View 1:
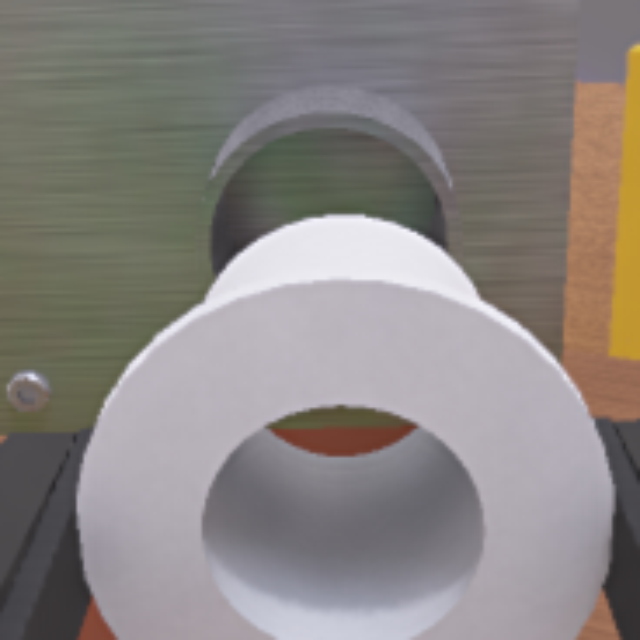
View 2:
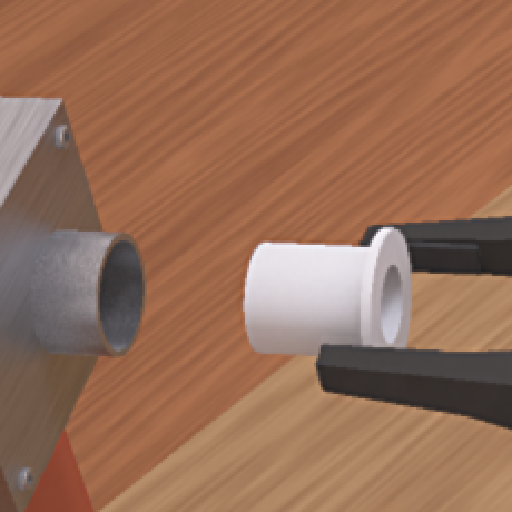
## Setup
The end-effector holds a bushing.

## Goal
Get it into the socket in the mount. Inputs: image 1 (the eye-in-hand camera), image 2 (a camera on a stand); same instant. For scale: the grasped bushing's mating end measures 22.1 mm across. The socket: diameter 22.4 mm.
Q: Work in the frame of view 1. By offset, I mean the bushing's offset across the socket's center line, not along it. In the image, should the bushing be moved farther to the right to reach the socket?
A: No
